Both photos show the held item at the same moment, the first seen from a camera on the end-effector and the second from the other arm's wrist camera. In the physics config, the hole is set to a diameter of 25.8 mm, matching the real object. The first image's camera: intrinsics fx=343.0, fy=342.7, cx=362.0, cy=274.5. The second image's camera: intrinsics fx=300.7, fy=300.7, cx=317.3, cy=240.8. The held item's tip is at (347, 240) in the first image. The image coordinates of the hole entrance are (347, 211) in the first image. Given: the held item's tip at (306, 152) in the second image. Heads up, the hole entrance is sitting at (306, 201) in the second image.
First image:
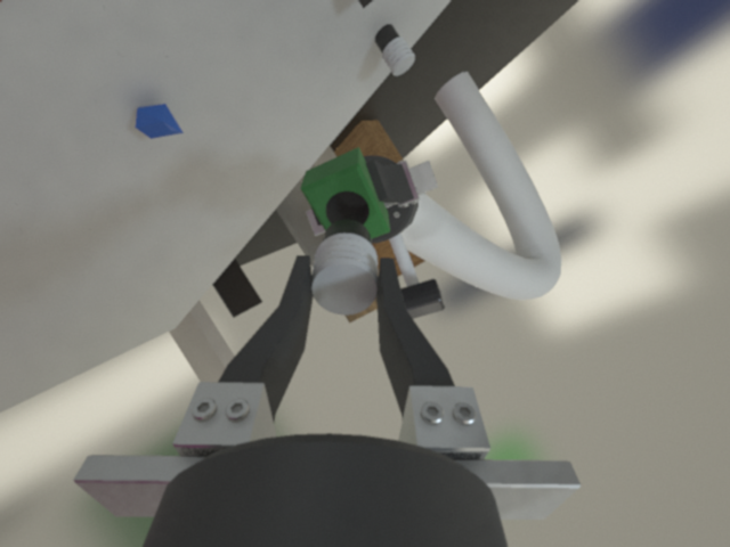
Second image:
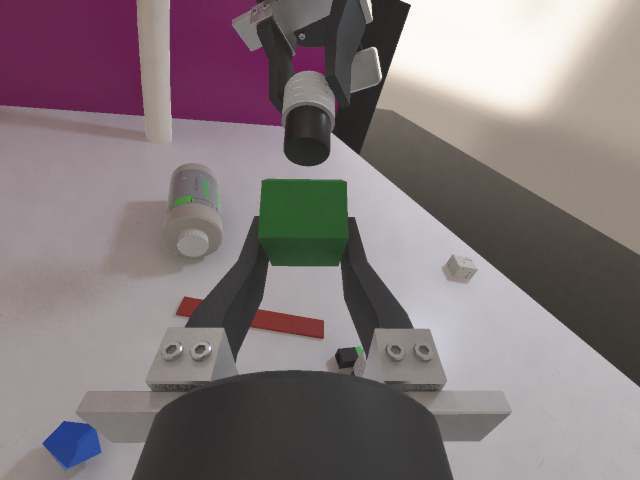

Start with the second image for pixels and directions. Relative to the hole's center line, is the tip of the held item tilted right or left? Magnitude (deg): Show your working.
Tip at (306, 152)
30 mm back along its center line: (308, 109)
If it were straight, that would be at (307, 107)
The difference has a component of 1.5 px right
At about 1.78 px/mm, that's 1.5 / 1.78 = 0.8 mm
Its rear end leans asin(0.8 / 30) = 2° that way, so its tip points left
Final answer: Left, 2°
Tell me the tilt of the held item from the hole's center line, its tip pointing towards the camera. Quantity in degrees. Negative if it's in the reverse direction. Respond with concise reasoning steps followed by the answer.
Tip at (306, 152)
30 mm back along its center line: (308, 109)
If it were straight, that would be at (307, 107)
The difference has a component of 2.0 px farther from the camera
At about 1.32 px/mm, that's 2.0 / 1.32 = 1.5 mm
Its rear end leans asin(1.5 / 30) = 3° that way, so its tip points closer to the camera
Final answer: 3
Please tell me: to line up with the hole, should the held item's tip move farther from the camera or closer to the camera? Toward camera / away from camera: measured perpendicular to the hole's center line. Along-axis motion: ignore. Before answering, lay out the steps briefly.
The second image: tip at (306, 152), hole at (306, 201)
The first image: tip at (347, 240), hole at (347, 211)
Let g be the gap along the axis, d the offset away from the second image's camera, and s the offset to the right in the second image
s ≈ -0.3 mm
In the second image it looks 25.5 mm out along the axis: 0.9 g - 0.44 d = 25.5
In the first image it looks 14.7 mm out along the axis: 0.47 g - 0.77 d - 0.44 s = 14.7
Solving: g = 27.2 mm, d = -2.3 mm
Final answer: Farther
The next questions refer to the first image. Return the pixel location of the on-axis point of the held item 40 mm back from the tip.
(344, 285)
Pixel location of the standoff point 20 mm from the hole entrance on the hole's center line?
(346, 229)
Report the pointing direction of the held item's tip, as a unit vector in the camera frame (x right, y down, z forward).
[-0.01, -0.57, 0.82]
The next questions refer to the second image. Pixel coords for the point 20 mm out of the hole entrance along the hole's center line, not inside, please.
(307, 167)
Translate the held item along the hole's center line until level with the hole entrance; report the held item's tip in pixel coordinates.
(305, 199)
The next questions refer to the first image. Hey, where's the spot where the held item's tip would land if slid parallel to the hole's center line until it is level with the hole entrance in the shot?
(348, 214)
